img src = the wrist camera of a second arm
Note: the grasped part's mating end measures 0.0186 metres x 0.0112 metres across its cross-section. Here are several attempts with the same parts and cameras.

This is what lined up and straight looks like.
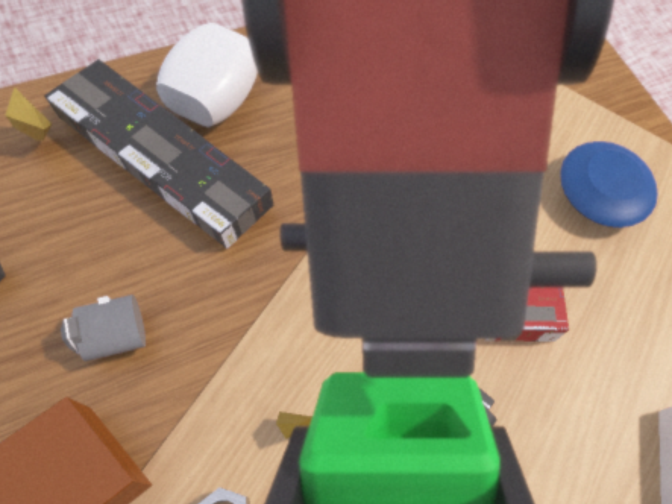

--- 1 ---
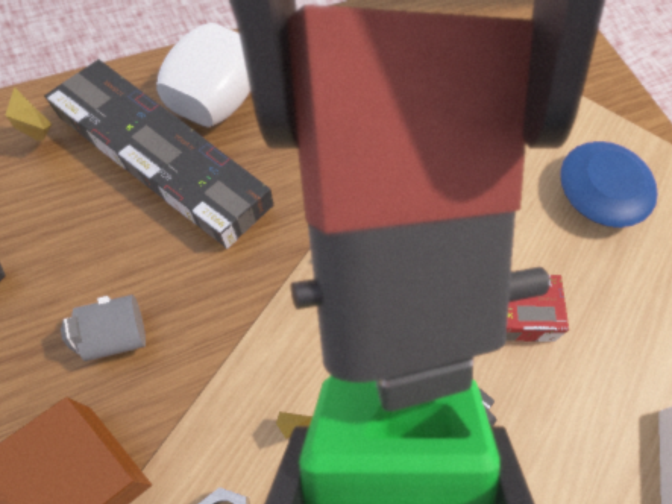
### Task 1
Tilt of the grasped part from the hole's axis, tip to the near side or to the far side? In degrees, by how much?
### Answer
near side, 0.4°
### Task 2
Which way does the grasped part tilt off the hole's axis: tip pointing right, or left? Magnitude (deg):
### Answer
right, 1.5°
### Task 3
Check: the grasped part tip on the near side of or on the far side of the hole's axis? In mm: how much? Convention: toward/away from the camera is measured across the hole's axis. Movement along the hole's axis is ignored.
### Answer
far side, 4 mm

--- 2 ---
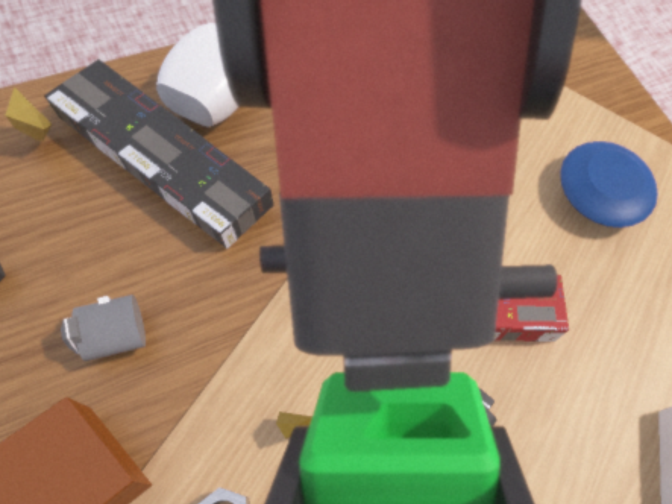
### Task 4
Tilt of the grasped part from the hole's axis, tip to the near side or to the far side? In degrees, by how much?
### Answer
0.0°
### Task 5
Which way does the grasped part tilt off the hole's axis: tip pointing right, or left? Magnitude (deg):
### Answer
left, 0.4°
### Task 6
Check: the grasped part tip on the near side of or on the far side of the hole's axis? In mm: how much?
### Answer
far side, 2 mm

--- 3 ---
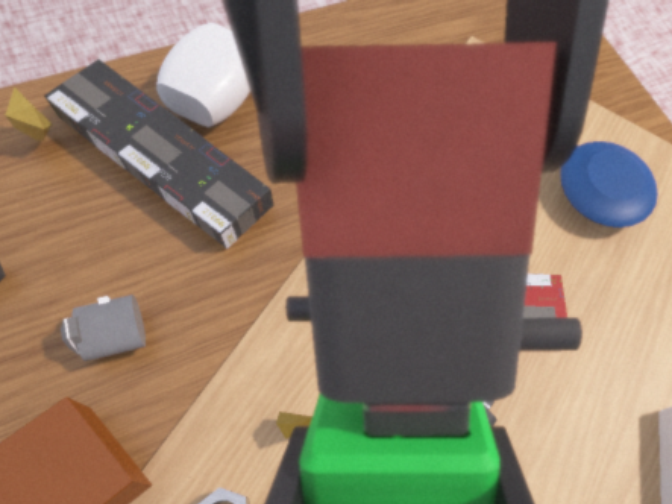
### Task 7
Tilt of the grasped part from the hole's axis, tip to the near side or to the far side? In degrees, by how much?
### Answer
0.0°
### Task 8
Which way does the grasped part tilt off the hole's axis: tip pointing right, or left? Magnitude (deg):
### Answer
right, 0.7°
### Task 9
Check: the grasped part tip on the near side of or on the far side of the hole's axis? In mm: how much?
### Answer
0 mm

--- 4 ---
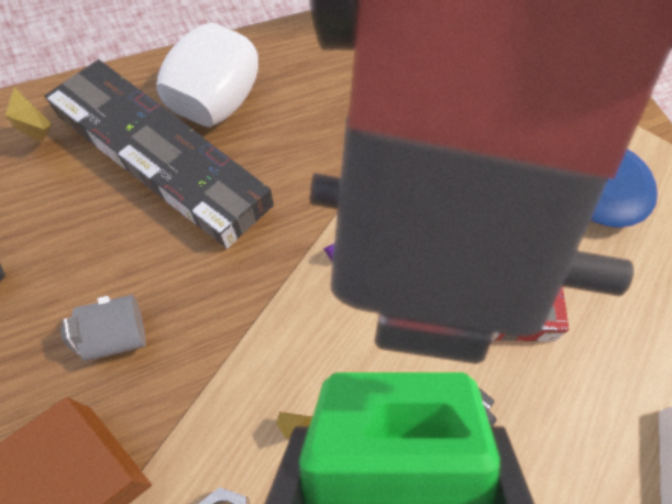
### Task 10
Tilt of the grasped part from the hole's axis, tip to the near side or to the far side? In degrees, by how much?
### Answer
far side, 11.3°
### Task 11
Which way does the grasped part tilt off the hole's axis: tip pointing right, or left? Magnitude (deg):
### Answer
left, 10.5°
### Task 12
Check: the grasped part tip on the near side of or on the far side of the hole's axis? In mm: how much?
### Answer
0 mm

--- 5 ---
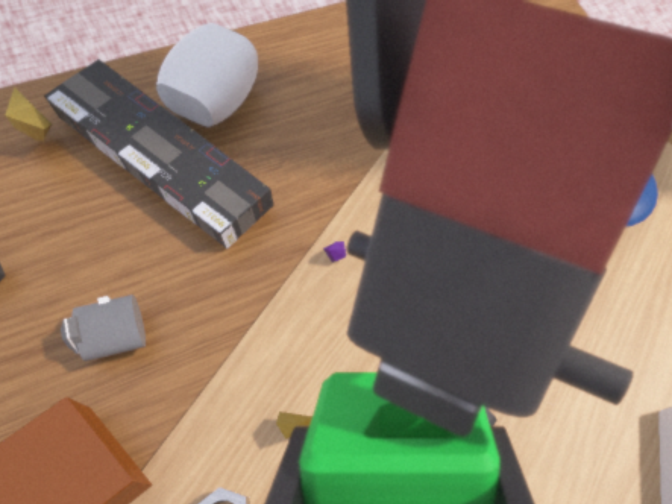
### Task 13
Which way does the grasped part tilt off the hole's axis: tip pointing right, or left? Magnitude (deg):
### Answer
left, 15.9°
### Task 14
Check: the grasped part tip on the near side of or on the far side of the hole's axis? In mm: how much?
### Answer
near side, 2 mm

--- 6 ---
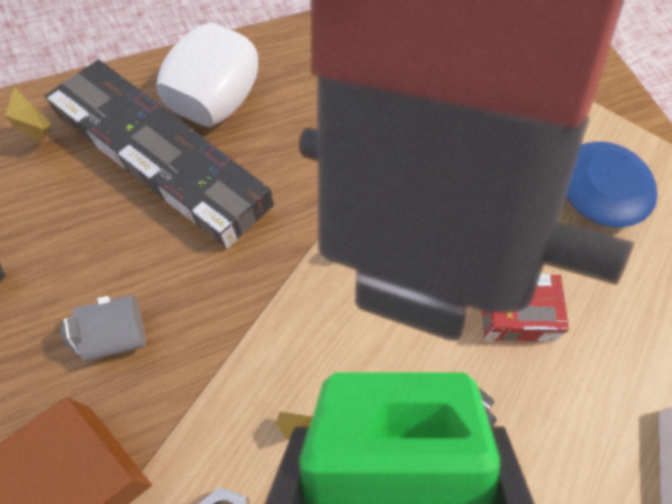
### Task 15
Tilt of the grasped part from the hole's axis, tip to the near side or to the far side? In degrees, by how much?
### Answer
far side, 11.1°
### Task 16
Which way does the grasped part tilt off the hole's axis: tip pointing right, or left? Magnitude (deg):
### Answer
left, 6.2°
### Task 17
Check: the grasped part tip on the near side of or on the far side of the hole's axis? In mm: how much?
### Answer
0 mm

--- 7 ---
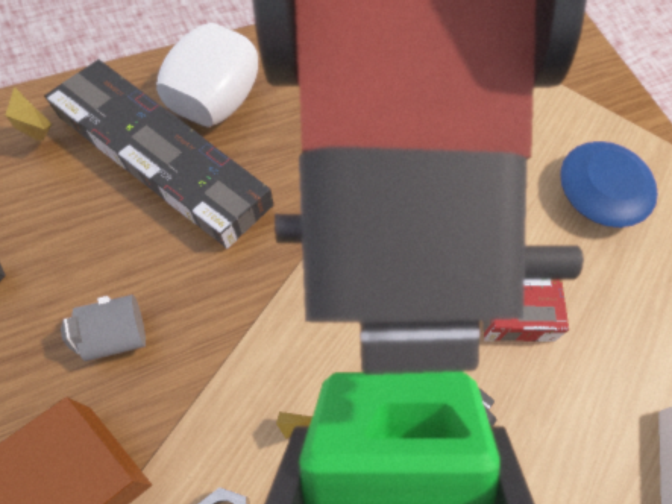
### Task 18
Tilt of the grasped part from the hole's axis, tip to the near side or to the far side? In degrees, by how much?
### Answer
near side, 18.5°
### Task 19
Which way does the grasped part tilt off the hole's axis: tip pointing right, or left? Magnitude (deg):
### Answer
right, 1.4°
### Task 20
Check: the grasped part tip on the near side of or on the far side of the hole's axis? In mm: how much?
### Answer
near side, 6 mm
